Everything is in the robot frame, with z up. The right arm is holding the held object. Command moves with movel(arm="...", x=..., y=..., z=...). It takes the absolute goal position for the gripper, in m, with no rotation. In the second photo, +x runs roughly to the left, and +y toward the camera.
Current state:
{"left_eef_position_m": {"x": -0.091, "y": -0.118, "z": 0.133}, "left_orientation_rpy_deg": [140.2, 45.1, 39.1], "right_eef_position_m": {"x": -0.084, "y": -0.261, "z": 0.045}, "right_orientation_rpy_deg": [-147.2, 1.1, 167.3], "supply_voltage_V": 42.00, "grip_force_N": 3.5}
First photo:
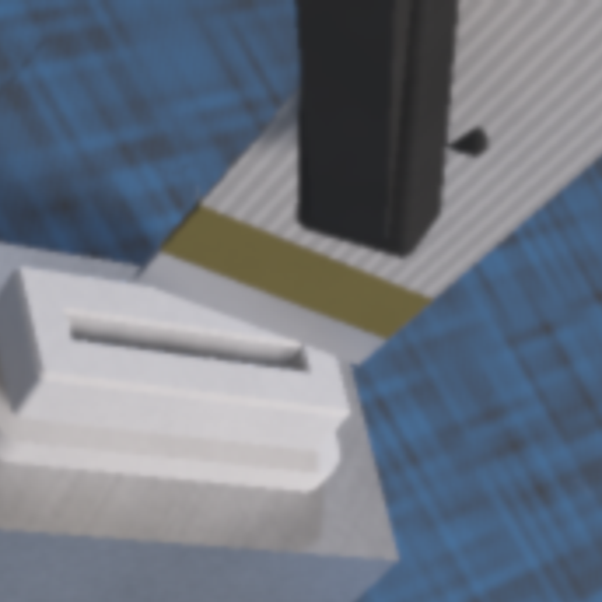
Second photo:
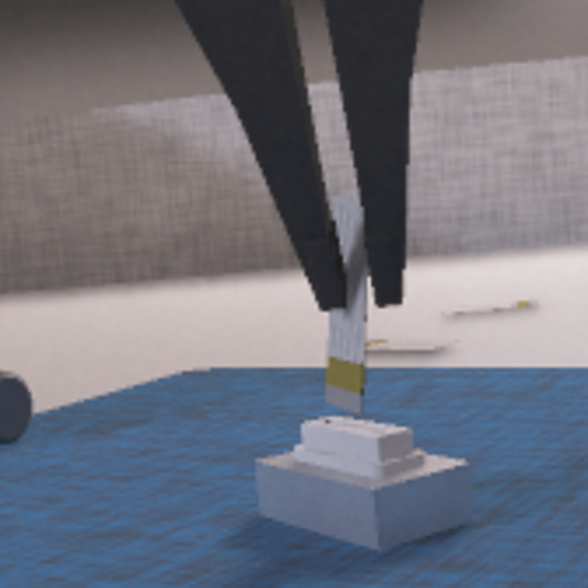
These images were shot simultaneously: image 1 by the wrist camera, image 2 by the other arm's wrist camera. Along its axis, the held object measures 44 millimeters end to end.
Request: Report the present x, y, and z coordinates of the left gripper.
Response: {"x": -0.091, "y": -0.118, "z": 0.133}
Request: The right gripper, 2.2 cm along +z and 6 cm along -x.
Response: movel(arm="right", x=-0.144, y=-0.261, z=0.067)
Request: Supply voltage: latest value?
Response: 42.00 V
